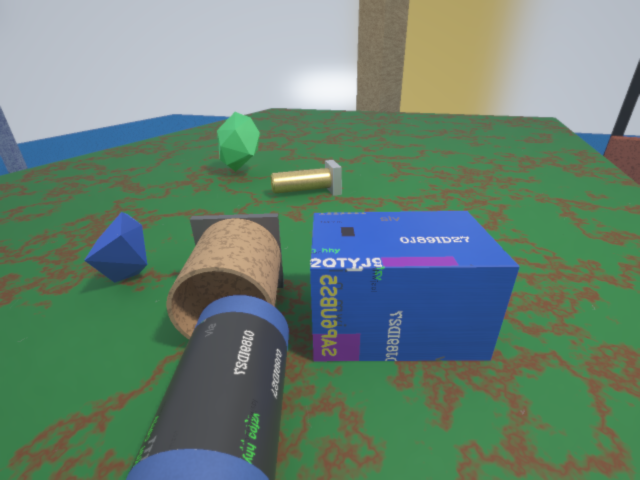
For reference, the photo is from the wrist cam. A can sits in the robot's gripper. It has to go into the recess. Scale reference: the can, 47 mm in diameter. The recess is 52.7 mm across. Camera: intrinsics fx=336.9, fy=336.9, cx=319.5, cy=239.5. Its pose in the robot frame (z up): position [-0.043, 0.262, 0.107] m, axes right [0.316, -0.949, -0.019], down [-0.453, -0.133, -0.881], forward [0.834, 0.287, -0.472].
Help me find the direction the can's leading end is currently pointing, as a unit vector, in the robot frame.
[0.94, 0.33, -0.01]

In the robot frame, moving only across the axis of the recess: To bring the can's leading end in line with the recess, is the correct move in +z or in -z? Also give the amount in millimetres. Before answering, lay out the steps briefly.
Move right ≈ -14.4 mm, along [0.33, -0.88, -0.34]
Move away from the camera ≈ 1.4 mm, along [-0.12, 0.32, -0.94]
z: -14.4 × -0.34 + 1.4 × -0.94 = 3.6 mm
So: +z, 3.6 mm

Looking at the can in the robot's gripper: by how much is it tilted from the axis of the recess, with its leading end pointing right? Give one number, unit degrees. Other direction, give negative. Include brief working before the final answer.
Leading end at (244, 329)
50 mm back along its center line: (221, 417)
If it were straight, that would be at (224, 418)
The difference has a component of 3.4 px left
At about 2.56 px/mm, that's 3.4 / 2.56 = 1.3 mm
Its back end leans asin(1.3 / 50) = 1° that way, so its leading end points right
So: 1

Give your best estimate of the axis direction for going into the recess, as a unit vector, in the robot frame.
[0.94, 0.35, 0.00]

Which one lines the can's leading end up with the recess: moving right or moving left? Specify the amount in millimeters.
Left, 14.4 mm

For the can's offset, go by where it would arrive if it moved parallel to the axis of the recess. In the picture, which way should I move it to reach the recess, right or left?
left
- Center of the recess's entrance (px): (220, 311)
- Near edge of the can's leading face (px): (253, 297)
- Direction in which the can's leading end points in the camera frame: [-0.01, -0.46, 0.89]
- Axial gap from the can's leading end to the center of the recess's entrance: 10.8 mm
